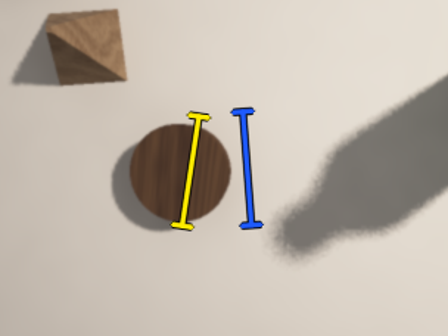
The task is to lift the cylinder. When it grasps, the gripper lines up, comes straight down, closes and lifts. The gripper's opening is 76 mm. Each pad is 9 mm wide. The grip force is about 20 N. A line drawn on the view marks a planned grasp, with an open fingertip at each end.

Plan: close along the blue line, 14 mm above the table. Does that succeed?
No
